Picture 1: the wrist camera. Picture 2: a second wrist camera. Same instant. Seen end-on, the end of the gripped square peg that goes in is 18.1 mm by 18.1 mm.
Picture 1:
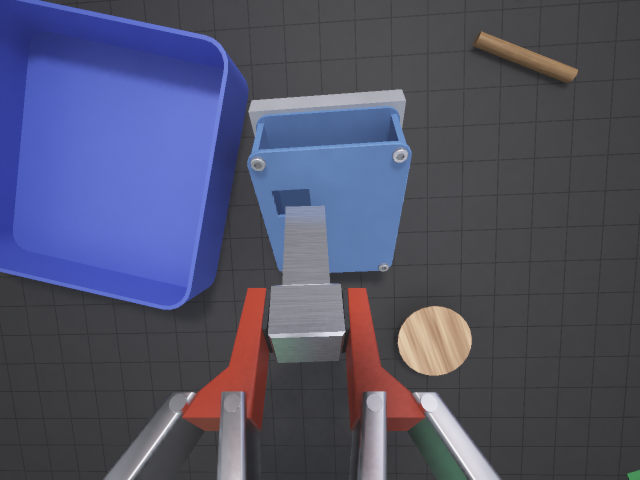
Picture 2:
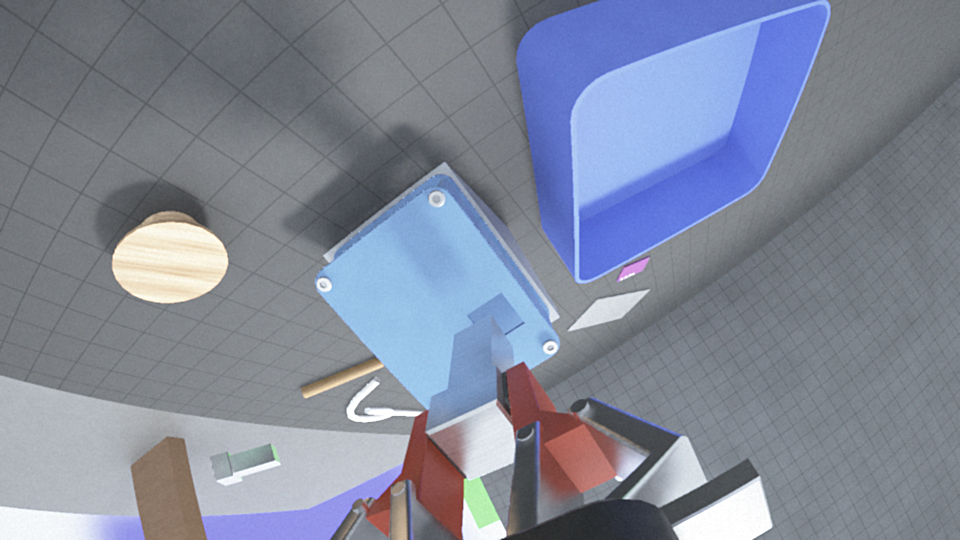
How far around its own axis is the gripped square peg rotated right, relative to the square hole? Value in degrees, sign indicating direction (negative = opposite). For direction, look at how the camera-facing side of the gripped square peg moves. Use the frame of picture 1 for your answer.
4
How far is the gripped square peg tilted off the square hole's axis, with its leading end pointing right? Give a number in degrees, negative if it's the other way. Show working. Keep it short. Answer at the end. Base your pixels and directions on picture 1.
Leading end at (305, 218)
50 mm back along its center line: (307, 311)
If it were straight, that would be at (302, 311)
The difference has a component of 4.8 px right
At about 2.58 px/mm, that's 4.8 / 2.58 = 1.9 mm
Its tail end leans asin(1.9 / 50) = 2° that way, so its leading end points left
=> -2
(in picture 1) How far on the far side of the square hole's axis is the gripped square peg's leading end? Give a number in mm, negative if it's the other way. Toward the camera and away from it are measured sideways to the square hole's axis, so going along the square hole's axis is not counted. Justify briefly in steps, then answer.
Picture 1: leading end at (305, 218), square hole at (292, 203)
Picture 2: leading end at (483, 339), square hole at (496, 319)
Let g be the gap along the axis, d the offset away from picture 1's camera, and s the offset to the right in picture 1
s ≈ 6.9 mm
In picture 1 it looks 6.8 mm out along the axis: 0.69 g + 0.73 d - 0.02 s = 6.8
In picture 2 it looks 8.2 mm out along the axis: 0.45 g - 0.84 d + 0.31 s = 8.2
Solving: g = 11.3 mm, d = -1.2 mm
=> -1.2
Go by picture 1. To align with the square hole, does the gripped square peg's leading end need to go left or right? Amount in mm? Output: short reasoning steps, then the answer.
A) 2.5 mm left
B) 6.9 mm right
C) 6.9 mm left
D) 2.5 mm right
Leading end at (305, 218), square hole at (292, 203)
Gap along the axis ≈ 11.3 mm
Pushed straight in, it lands at (306, 202)
Its miss has a component of 13.5 px right
Scale that way ≈ 1.95 px/mm
Offset = 13.5 / 1.95 = 6.9 mm
=> C
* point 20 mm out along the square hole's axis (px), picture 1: (290, 232)
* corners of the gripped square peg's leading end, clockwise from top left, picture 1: (287, 206), (323, 205), (322, 230), (289, 231)
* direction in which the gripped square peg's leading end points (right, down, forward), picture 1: [-0.04, -0.77, 0.64]
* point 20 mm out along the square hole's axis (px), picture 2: (498, 341)
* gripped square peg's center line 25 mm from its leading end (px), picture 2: (483, 372)
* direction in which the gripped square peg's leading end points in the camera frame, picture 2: [0.01, -0.37, 0.93]
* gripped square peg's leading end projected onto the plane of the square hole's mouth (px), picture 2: (483, 327)
